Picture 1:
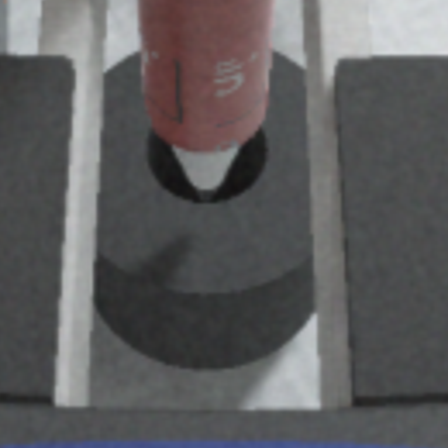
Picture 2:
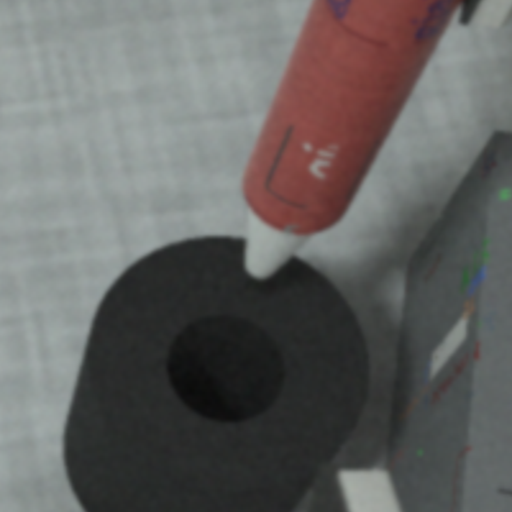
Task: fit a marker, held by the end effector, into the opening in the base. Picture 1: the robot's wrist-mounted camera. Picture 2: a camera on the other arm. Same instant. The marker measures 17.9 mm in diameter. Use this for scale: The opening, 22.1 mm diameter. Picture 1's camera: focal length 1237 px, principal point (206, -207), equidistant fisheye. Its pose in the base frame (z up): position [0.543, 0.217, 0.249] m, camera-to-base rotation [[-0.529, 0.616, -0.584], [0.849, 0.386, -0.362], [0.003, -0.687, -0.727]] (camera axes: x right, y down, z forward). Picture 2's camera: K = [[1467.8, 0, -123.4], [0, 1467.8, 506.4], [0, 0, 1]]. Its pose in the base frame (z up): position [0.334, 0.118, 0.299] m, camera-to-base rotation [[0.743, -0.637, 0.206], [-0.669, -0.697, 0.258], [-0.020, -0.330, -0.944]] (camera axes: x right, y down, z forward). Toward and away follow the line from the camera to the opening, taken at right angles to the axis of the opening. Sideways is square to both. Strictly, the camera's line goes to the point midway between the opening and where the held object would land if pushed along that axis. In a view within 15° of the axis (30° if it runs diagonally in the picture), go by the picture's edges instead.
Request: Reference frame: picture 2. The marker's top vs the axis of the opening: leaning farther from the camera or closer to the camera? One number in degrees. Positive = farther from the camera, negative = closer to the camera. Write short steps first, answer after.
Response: If it were straight, the marker would be seen about 30° from end-on
It's seen about 31° from end-on
Its top leans 31 - 30 = 1° farther from the camera, so its bottom points closer to the camera
=> +1

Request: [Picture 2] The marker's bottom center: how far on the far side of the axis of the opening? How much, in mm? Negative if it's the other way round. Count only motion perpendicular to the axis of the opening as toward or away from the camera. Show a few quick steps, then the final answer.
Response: Picture 2: bottom at (250, 286), opening at (225, 368)
Picture 1: bottom at (205, 196), opening at (206, 148)
Let g be the gap along the axis, d the offset away from picture 2's camera, and s the offset to the right in picture 2
s ≈ -2.4 mm
In picture 2 it looks 15.3 mm out along the axis: 0.46 g + 0.89 d + 0.01 s = 15.3
In picture 1 it looks -8.3 mm out along the axis: 0.45 g - 0.88 d + 0.17 s = -8.3
Solving: g = 8.0 mm, d = 13.1 mm
=> +13.1
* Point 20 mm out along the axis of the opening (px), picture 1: (207, 95)
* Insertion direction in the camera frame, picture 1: [0.00, 0.69, 0.73]
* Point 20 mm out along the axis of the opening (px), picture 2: (249, 320)
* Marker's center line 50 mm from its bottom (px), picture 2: (322, 132)
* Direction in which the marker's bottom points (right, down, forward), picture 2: [0.02, 0.33, 0.94]
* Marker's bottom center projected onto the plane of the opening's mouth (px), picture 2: (240, 306)
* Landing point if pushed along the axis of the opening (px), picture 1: (205, 215)
